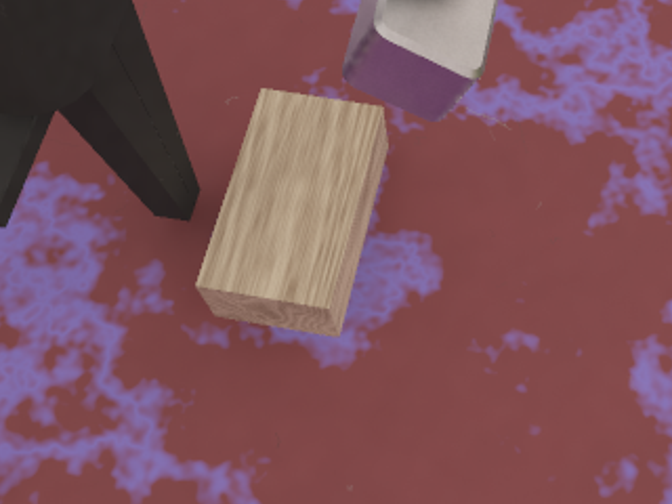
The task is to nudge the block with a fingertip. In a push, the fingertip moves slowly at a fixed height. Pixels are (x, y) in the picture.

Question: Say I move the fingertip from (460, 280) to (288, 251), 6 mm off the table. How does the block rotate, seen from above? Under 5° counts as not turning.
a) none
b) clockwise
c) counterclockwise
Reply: b
